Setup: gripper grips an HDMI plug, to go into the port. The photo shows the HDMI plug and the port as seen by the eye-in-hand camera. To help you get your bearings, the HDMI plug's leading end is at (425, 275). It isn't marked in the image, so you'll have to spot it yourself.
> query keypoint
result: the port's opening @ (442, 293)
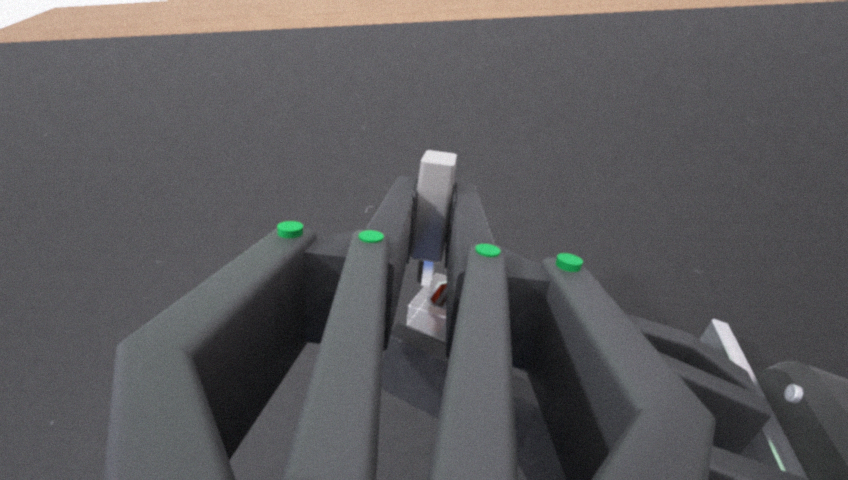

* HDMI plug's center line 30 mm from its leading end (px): (436, 186)
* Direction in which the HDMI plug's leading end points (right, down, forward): [-0.10, 0.91, 0.41]
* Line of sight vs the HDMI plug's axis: 60.8°
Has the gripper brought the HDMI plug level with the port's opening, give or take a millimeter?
Yes
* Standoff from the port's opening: 0.1 mm
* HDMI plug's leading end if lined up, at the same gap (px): (442, 292)
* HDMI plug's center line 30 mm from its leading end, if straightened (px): (436, 186)
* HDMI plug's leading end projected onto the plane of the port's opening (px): (425, 275)
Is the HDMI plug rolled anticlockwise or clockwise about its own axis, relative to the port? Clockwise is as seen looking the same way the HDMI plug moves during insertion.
Anticlockwise
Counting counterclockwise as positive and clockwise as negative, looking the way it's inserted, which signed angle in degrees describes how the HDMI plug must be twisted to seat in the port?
-14.4°
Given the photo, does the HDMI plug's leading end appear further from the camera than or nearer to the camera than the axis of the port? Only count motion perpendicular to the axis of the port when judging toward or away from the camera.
Further
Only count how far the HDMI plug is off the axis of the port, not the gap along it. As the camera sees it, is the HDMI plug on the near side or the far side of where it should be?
the far side
